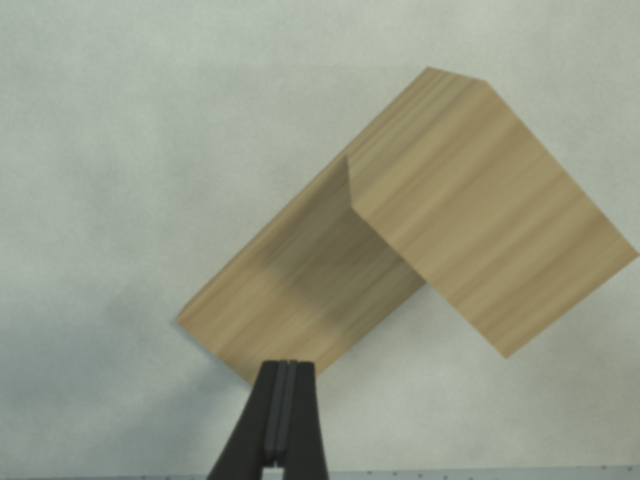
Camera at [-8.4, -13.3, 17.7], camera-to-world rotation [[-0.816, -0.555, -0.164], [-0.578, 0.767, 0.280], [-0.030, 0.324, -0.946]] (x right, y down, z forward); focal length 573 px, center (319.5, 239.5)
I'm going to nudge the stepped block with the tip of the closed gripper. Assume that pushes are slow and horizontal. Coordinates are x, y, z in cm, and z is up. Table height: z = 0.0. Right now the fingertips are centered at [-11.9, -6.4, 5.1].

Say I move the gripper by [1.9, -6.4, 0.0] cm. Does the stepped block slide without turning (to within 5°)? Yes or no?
No

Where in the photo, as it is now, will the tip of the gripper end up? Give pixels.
[384, 109]

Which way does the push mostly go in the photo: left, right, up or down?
up

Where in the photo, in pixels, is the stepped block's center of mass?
[409, 220]

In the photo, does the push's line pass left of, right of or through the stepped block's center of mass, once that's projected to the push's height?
Left of it
